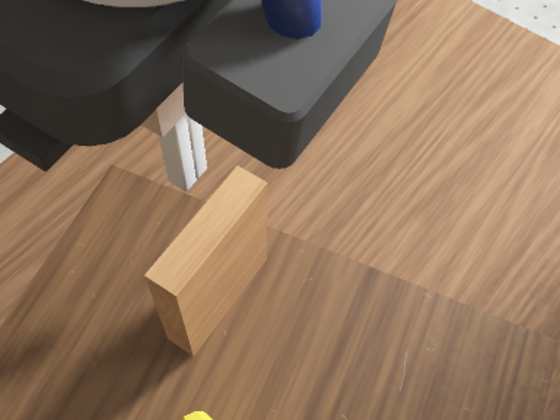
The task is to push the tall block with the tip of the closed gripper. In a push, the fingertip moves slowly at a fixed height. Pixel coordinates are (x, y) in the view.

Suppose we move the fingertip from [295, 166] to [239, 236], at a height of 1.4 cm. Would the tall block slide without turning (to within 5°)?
Yes.
